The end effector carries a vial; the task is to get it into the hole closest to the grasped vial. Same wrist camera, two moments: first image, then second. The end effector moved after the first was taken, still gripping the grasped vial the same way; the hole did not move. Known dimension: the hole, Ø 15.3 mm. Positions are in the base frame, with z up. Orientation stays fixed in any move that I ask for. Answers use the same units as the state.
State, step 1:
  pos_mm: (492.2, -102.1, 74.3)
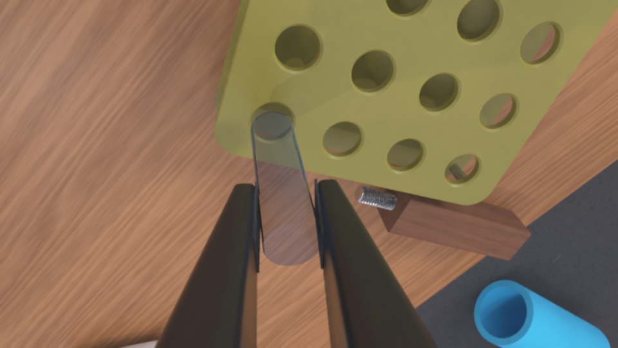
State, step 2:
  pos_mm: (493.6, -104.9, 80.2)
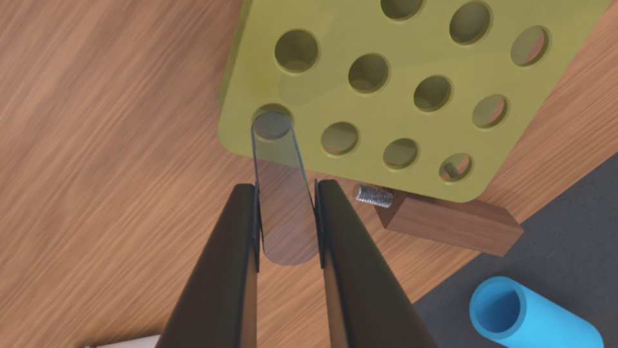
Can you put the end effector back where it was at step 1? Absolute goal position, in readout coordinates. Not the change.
(492.2, -102.1, 74.3)
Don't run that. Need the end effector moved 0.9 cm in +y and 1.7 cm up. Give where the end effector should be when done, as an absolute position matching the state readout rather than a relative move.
(493.6, -95.9, 97.2)
